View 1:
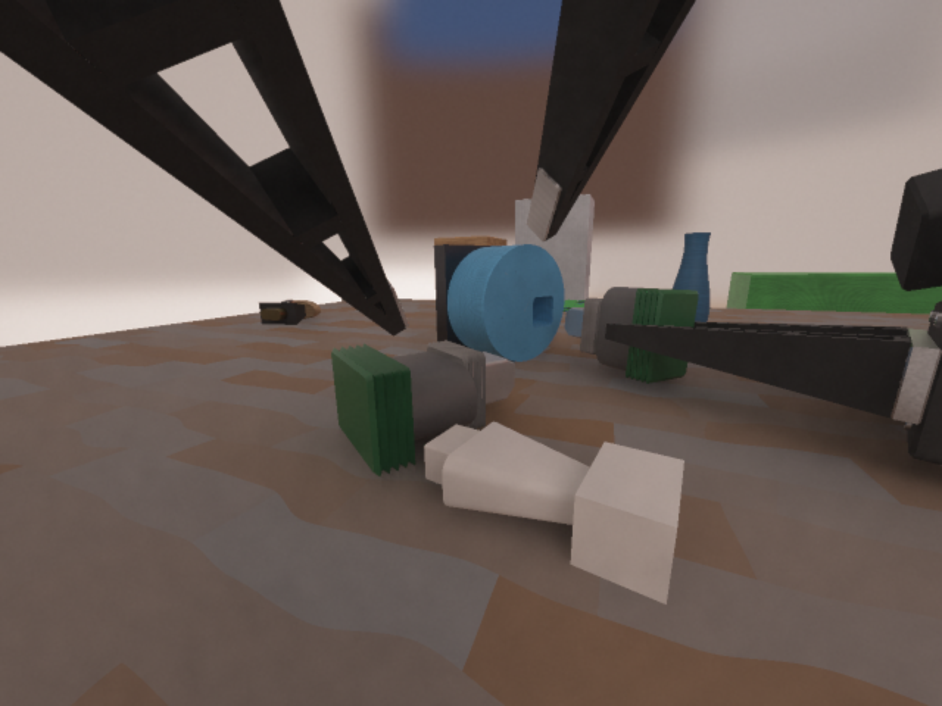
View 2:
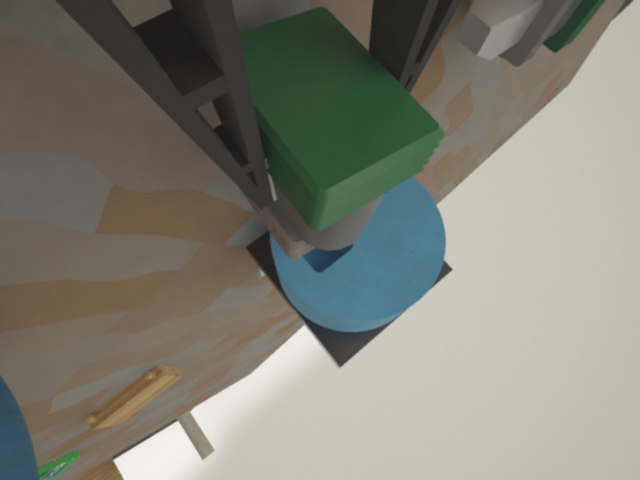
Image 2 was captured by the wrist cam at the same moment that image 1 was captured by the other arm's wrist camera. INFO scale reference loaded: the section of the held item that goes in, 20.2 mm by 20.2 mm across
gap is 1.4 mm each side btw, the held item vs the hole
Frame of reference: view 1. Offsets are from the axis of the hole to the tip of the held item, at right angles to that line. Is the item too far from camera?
Yes
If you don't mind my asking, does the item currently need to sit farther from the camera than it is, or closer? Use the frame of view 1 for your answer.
closer
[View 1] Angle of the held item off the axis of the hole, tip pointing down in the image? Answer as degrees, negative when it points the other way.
-1.0
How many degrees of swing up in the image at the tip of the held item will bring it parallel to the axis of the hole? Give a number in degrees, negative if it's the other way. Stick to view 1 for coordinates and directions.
-1.0
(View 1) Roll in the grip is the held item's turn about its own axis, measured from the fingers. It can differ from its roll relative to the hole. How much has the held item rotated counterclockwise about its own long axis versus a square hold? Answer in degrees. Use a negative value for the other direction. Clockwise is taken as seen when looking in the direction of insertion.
0.0
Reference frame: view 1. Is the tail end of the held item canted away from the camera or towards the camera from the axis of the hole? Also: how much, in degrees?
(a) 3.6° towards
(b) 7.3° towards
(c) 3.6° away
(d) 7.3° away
b
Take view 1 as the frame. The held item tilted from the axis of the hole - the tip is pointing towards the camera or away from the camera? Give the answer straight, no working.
away
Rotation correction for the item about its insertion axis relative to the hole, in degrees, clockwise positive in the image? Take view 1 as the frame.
-3.8
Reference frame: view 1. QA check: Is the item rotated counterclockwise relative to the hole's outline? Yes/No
No
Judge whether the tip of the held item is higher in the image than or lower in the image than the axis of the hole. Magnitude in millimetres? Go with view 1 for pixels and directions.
lower, 4 mm
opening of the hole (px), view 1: (543, 311)
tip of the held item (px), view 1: (571, 320)
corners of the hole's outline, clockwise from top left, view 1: (533, 297), (553, 295), (552, 325), (532, 328)
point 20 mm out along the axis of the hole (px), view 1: (564, 314)
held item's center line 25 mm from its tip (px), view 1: (598, 324)
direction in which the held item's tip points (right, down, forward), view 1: [-0.51, -0.19, 0.84]
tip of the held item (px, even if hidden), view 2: (297, 231)
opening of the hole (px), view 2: (321, 242)
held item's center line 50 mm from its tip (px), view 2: (310, 159)
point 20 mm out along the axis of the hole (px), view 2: (323, 226)
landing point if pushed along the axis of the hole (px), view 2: (298, 245)
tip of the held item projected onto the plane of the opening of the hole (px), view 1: (551, 317)
